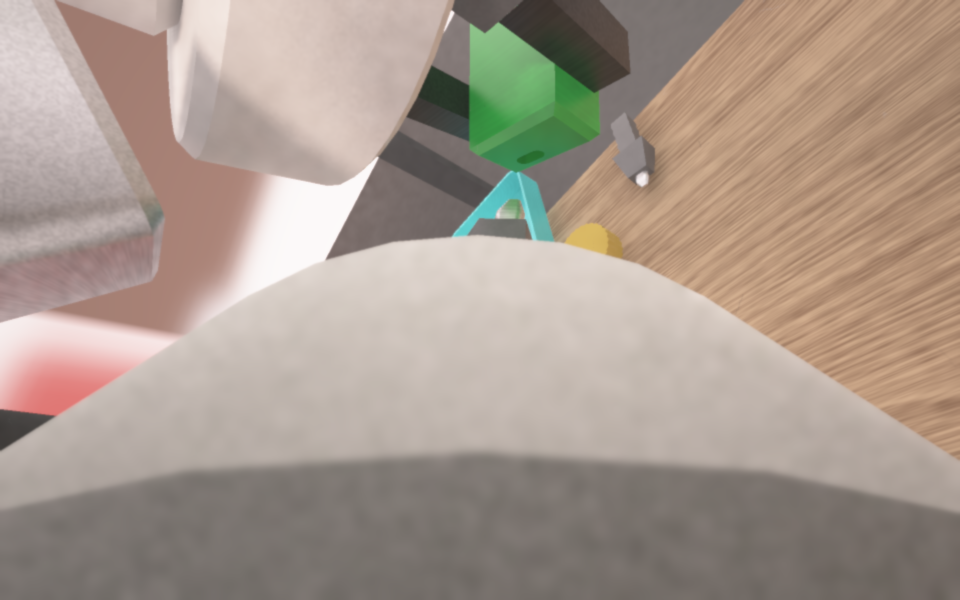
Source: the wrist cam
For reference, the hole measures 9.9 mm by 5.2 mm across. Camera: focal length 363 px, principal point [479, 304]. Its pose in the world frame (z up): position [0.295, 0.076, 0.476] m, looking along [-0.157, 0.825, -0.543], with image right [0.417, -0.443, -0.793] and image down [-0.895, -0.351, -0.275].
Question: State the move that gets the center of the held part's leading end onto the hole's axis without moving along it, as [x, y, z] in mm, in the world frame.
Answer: [3.2, -6.1, -0.9]
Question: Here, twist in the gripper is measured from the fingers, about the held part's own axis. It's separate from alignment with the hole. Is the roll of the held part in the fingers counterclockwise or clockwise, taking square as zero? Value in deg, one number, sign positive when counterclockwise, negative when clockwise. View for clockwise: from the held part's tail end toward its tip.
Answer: 19
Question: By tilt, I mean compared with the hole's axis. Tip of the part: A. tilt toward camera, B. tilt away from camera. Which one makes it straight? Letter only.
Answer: A
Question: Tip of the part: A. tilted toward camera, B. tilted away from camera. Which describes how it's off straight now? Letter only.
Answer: B
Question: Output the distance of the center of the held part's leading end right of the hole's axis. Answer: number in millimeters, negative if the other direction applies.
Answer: -5.3
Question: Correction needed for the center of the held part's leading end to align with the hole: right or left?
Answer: Right
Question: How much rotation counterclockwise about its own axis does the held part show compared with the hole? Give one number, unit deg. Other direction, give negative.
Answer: -26
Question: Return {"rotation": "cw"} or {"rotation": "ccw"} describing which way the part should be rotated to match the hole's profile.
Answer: {"rotation": "ccw"}
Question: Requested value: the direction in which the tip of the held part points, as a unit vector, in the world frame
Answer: [0.86, 0.50, -0.14]
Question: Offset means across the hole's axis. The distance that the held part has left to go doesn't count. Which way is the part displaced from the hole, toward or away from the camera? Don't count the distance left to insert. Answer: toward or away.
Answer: away
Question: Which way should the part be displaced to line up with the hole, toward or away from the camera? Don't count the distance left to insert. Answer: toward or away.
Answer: toward
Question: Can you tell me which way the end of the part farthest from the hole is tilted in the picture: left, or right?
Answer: Left
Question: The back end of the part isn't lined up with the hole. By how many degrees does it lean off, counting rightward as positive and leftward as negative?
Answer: -12°
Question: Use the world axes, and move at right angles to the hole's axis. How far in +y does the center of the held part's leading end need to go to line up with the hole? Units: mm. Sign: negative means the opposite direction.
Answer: -6.1
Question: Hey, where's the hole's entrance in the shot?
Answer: [530, 157]
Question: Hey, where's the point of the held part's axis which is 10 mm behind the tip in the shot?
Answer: [507, 226]
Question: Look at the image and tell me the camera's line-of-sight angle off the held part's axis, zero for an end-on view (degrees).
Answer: 53 degrees
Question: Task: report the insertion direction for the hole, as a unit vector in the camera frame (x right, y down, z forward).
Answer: [0.00, -1.00, 0.09]
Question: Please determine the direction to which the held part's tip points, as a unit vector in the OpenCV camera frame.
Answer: [0.25, -0.90, 0.35]
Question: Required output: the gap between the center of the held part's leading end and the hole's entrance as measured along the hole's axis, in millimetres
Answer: 12.4 mm
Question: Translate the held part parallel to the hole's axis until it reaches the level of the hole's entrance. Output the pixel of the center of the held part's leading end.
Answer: [514, 165]
